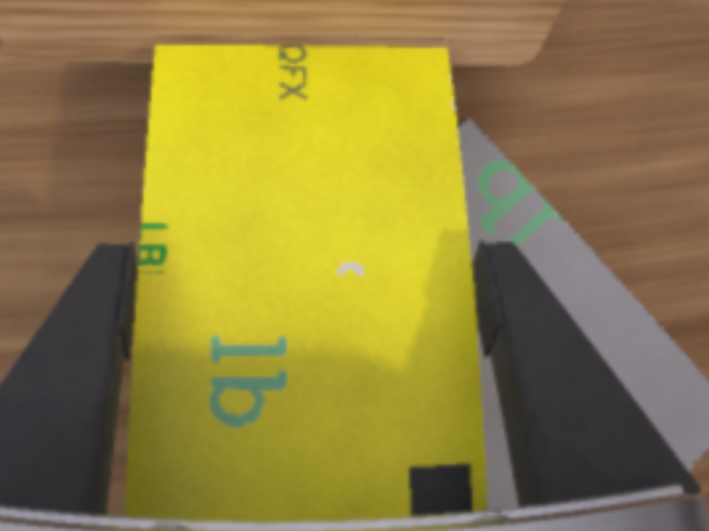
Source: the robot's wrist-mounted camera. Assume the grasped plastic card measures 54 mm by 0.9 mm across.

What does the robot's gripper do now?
It's lined up and straight, so guide it straight in.
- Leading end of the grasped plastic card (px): [302, 46]
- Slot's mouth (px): [302, 37]
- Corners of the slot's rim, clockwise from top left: [161, 34], [441, 37], [439, 41], [161, 37]
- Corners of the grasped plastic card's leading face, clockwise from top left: [163, 43], [439, 46], [438, 49], [163, 46]
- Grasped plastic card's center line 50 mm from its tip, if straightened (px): [307, 315]
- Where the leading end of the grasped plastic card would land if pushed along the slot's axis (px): [302, 37]
